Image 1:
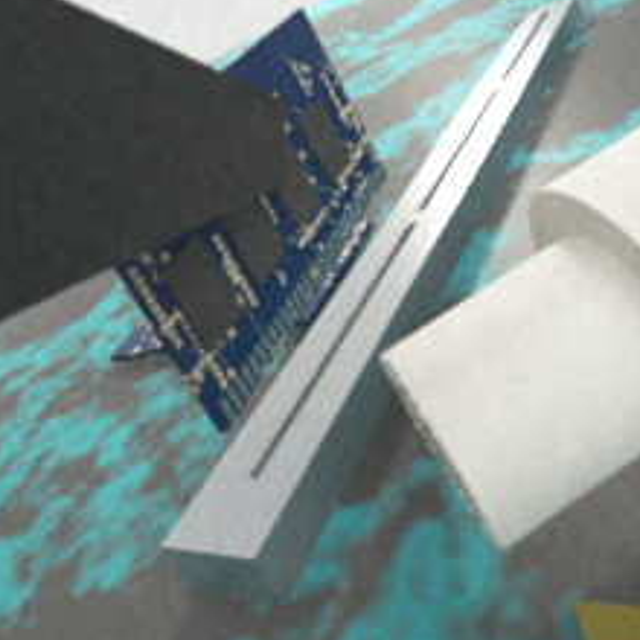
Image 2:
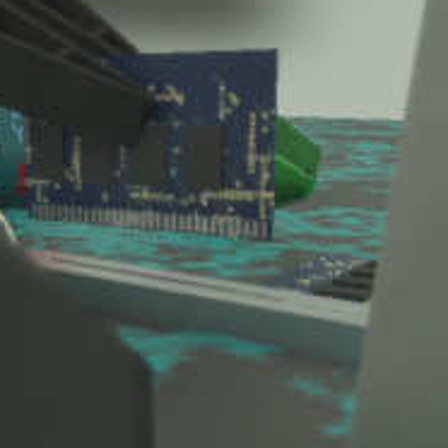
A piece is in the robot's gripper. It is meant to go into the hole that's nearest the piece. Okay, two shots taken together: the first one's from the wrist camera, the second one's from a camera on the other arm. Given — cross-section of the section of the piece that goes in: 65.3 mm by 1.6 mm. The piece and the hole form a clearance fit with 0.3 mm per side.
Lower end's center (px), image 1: (321, 278)
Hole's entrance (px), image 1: (348, 323)
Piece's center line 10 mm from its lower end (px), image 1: (294, 229)
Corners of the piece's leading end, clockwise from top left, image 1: (379, 181), (386, 179), (232, 427), (223, 427)
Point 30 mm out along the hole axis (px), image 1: (265, 179)
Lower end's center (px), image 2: (140, 228)
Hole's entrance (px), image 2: (156, 277)
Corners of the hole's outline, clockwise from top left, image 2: (49, 259), (54, 258), (282, 298), (278, 300)
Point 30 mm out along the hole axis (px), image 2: (162, 147)
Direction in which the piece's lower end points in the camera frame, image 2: [0.04, 0.94, 0.34]
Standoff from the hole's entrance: 11.6 mm
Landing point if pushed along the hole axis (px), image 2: (138, 277)
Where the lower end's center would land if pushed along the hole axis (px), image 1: (353, 334)
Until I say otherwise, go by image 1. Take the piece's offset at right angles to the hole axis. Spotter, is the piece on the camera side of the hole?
Yes
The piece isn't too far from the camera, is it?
No, it isn't.
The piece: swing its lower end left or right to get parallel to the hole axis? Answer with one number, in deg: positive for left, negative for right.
-1
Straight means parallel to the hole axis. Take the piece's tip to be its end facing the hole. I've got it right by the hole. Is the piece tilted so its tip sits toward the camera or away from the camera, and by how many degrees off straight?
Tip away from the camera, 3°
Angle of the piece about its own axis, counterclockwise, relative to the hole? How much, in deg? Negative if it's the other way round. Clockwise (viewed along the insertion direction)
2
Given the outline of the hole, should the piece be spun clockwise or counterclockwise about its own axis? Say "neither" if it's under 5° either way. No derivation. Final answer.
neither
